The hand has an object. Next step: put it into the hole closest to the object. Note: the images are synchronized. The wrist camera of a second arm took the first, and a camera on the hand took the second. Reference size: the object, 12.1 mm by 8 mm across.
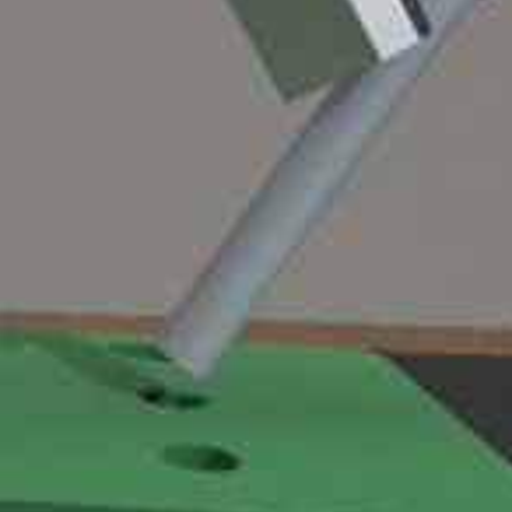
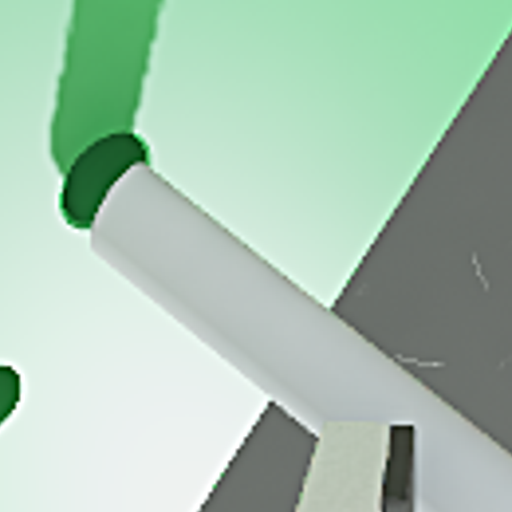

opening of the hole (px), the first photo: (173, 397)
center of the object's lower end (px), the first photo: (177, 361)
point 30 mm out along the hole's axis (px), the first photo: (193, 165)
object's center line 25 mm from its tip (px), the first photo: (290, 201)
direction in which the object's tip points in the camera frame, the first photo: [-0.57, 0.82, 0.08]
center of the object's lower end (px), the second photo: (119, 208)
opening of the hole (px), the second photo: (105, 181)
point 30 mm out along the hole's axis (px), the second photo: (191, 365)
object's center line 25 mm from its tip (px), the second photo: (292, 348)
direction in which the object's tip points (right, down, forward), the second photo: [-0.74, -0.60, 0.29]
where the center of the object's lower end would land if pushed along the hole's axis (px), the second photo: (106, 181)
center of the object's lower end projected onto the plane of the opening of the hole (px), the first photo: (174, 397)
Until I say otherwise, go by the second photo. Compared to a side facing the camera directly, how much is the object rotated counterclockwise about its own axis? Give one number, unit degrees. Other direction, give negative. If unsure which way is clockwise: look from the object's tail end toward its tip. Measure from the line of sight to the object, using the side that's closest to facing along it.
36
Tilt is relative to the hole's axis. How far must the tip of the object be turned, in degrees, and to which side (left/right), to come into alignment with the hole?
24 degrees, right
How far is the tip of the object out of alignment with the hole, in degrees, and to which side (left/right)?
24 degrees, left
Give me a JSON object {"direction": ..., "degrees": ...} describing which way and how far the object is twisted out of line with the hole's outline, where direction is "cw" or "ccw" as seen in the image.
{"direction": "ccw", "degrees": 8}
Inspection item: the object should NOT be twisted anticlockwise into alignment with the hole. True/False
True
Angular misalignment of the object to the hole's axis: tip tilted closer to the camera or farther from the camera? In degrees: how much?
21 degrees closer
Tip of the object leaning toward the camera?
Yes
